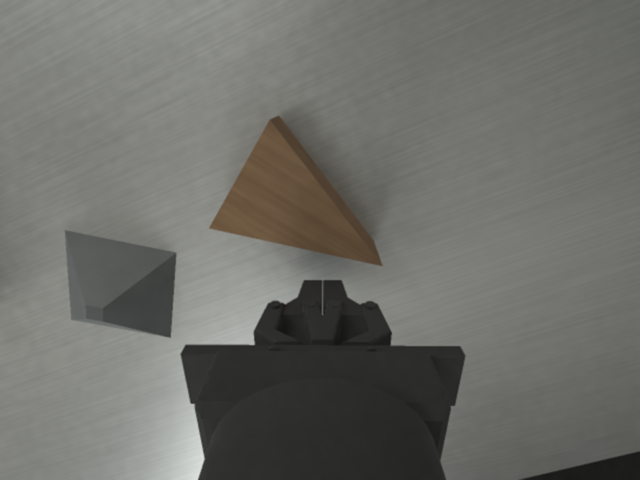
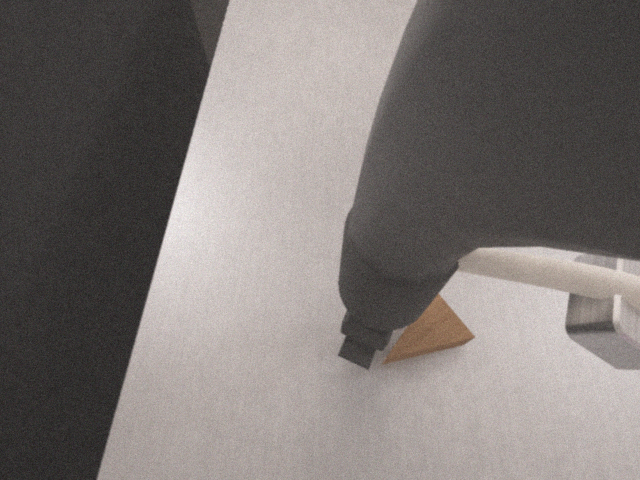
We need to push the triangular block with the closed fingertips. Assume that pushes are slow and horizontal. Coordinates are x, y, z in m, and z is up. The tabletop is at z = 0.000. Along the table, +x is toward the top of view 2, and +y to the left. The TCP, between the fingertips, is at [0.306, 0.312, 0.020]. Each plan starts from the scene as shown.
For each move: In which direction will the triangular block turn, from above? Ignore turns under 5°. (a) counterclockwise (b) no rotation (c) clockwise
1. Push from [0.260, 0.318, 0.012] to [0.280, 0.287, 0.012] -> b
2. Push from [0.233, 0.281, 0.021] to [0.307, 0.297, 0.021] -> c
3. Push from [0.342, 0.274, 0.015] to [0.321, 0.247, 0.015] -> c
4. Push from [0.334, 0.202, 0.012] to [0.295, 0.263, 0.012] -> b
